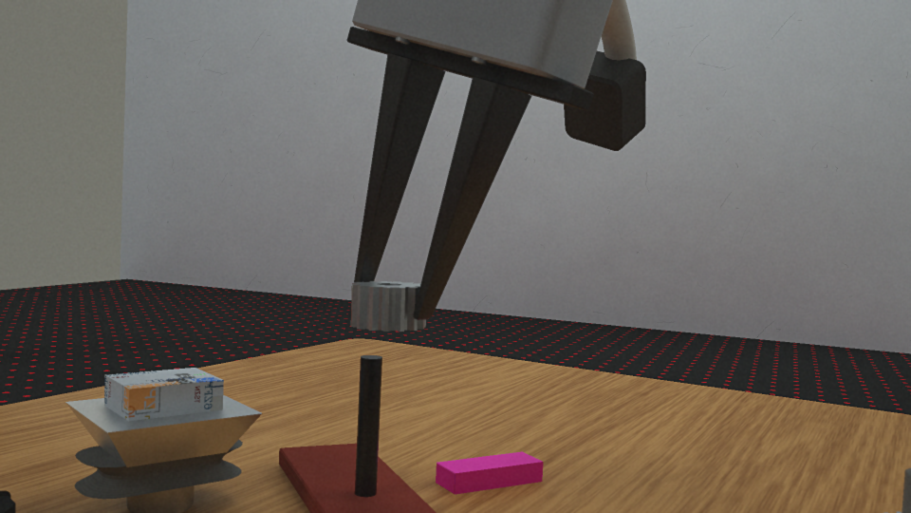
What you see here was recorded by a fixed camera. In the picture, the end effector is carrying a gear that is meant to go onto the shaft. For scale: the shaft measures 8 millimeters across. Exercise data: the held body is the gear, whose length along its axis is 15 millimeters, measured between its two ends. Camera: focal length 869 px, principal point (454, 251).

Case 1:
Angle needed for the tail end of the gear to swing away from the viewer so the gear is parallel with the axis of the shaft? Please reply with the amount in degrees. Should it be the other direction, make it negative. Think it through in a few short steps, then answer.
If it were straight, the gear would be seen about 82° from end-on
It's seen about 82° from end-on
Its tail end leans 82 - 82 = 0°
Answer: 0
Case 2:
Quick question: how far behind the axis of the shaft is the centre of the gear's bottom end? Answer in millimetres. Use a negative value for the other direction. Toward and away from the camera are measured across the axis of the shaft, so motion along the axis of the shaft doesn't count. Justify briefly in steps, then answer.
Leading end at (388, 326), shaft at (371, 357)
Gap along the axis ≈ 11.9 mm
Pushed straight on, it lands at (386, 358)
Its miss has a component of 1.4 px toward the viewer
Scale that way ≈ 0.49 px/mm
Offset = 1.4 / 0.49 = 2.9 mm
Answer: -2.9
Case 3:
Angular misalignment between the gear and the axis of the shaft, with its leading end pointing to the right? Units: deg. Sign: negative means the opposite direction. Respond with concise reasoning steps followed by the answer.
Leading end at (388, 326)
10 mm back along its center line: (389, 298)
If it were straight, that would be at (389, 298)
The difference has a component of 0.4 px to the left
At about 2.78 px/mm, that's 0.4 / 2.78 = 0.1 mm
Its tail end leans asin(0.1 / 10) = 1° that way, so its leading end points to the right
Answer: 1
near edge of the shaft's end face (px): (371, 359)
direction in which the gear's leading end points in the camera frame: [-0.03, 1.00, 0.04]
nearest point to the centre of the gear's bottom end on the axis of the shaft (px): (372, 324)
